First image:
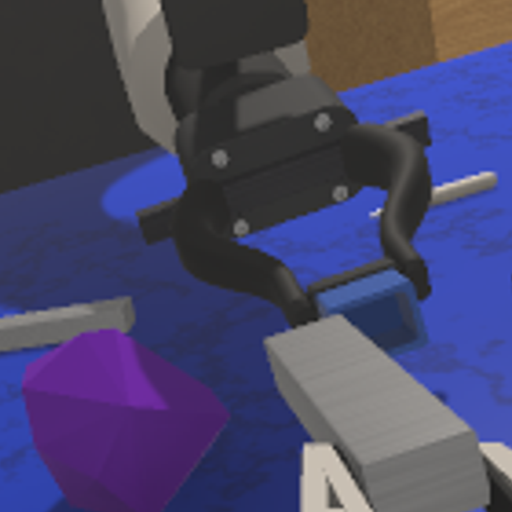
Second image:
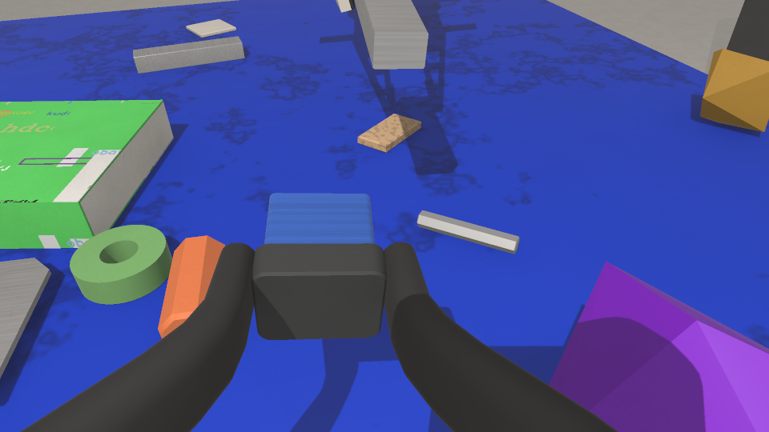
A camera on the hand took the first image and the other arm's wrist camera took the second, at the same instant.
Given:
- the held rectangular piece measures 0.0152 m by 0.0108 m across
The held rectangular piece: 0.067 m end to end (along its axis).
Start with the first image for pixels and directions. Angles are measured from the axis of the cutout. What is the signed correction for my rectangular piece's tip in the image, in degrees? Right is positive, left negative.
3°

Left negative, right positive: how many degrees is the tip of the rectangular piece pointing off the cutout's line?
-3°

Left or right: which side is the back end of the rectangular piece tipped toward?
Right

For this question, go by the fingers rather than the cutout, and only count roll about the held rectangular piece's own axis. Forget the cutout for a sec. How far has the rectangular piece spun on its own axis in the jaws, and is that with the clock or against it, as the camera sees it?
17 degrees against the clock

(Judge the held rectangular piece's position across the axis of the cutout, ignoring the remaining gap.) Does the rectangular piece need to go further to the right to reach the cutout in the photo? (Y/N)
Y

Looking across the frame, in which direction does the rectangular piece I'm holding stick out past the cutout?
To the left.

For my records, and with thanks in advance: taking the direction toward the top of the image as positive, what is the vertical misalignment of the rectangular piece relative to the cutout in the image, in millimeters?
+8.2 mm

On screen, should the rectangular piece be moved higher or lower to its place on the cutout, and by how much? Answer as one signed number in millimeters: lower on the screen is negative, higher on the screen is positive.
-8.2 mm
